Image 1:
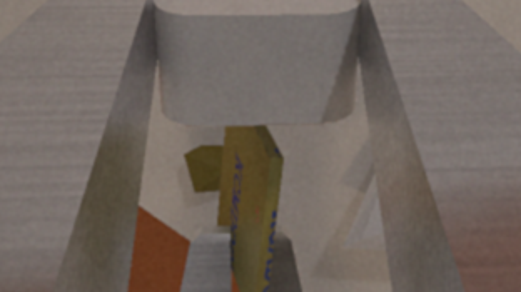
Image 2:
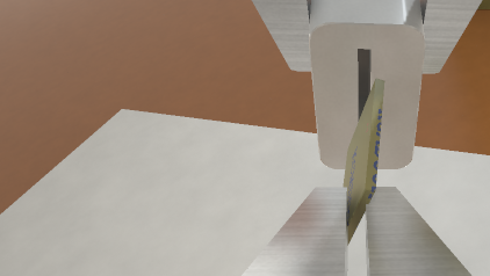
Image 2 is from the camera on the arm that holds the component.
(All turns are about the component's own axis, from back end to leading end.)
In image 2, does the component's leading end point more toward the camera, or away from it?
away
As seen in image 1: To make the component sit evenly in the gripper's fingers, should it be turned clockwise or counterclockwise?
clockwise
